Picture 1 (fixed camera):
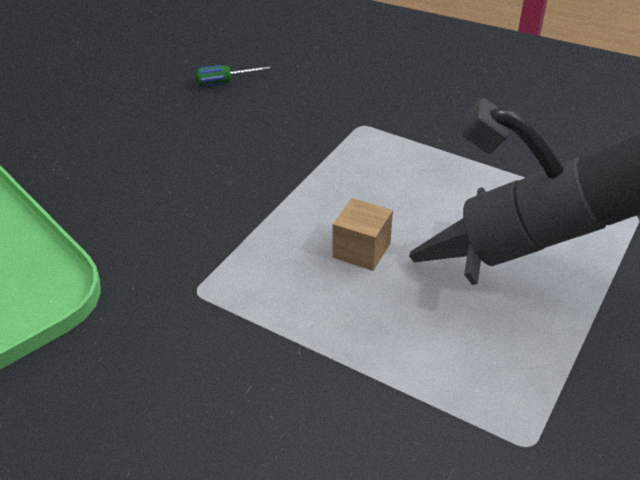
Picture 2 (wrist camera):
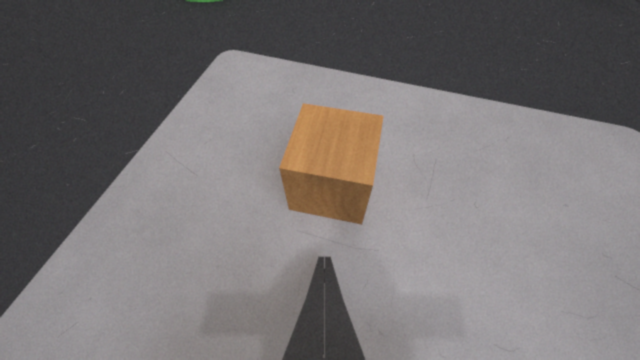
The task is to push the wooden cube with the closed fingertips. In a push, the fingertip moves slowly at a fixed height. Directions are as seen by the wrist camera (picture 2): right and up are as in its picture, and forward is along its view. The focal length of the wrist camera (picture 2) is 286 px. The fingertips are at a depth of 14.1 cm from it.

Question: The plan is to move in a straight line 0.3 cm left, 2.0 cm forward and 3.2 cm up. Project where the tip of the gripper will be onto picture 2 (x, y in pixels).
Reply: (318, 196)

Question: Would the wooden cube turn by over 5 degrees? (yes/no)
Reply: yes

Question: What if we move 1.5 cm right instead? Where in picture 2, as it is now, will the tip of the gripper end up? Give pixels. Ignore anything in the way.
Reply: (355, 263)

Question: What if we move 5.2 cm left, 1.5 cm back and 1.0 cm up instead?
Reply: (206, 250)

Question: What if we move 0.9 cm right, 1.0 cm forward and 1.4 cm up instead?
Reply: (342, 230)
